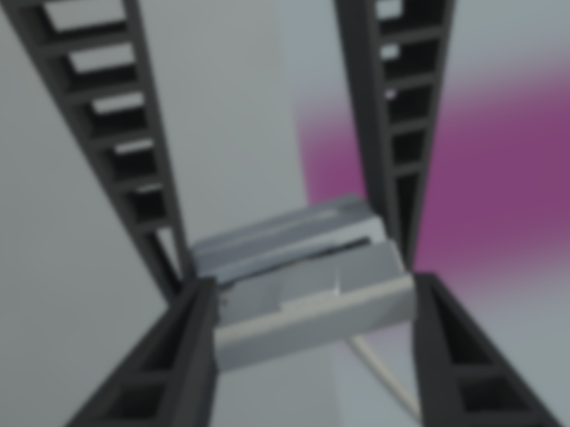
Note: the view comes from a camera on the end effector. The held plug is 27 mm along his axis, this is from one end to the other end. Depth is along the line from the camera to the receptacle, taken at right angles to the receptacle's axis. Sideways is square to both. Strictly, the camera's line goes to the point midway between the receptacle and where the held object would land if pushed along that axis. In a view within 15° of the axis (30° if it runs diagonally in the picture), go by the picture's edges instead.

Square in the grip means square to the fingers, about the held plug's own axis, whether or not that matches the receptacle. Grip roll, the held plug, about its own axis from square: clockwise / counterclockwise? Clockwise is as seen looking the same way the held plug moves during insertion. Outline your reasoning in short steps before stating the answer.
Across its leading end, its midline runs from (238, 298) to (396, 254)
Square in the fingers, that would run from (235, 277) to (399, 274)
So it's rolled about 15° counterclockwise
=> Counterclockwise

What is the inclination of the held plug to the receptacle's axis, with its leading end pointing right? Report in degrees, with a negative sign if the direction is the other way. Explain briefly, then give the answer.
Leading end at (317, 276)
20 mm back along its center line: (316, 310)
If it were straight, that would be at (338, 307)
The difference has a component of 20.4 px left
At about 5.95 px/mm, that's 20.4 / 5.95 = 3.4 mm
Its rear end leans asin(3.4 / 20) = 10° that way, so its leading end points right
=> 10

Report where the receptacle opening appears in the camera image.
(299, 276)

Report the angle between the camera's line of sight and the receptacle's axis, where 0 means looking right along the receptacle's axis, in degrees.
17

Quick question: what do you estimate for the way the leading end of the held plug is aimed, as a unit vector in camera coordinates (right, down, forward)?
[-0.02, -0.04, 1.00]

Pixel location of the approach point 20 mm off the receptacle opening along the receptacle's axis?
(315, 305)

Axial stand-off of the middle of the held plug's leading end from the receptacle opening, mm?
5.9 mm

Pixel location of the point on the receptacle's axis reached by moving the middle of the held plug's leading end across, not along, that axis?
(303, 284)

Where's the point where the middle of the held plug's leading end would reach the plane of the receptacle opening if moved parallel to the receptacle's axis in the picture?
(312, 268)
